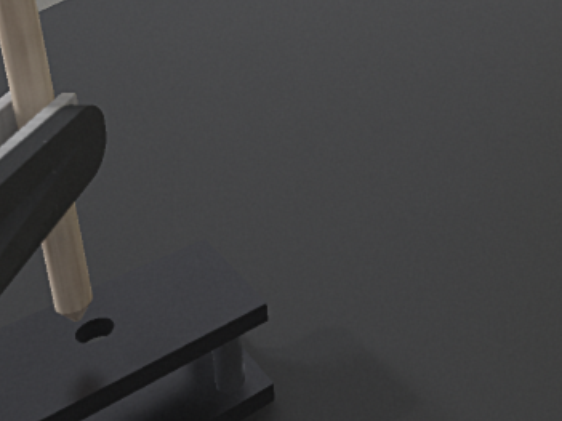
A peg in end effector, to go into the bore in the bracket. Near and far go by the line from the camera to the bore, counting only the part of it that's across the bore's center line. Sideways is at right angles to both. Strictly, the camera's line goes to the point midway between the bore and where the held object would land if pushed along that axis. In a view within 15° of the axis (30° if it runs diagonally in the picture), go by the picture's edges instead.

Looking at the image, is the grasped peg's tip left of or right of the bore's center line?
left
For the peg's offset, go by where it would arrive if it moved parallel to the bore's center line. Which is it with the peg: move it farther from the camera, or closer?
Move it farther from the camera, 3.0 mm.
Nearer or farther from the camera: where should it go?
farther
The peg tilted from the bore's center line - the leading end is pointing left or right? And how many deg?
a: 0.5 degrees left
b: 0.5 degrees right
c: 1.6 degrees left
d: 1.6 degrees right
d
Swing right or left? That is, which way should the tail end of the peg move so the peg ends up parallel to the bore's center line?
right
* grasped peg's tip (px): [77, 318]
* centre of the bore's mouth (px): [94, 330]
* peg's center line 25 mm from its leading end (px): [49, 180]
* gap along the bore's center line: 5.4 mm
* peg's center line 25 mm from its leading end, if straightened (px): [55, 181]
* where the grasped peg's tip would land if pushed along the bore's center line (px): [81, 347]
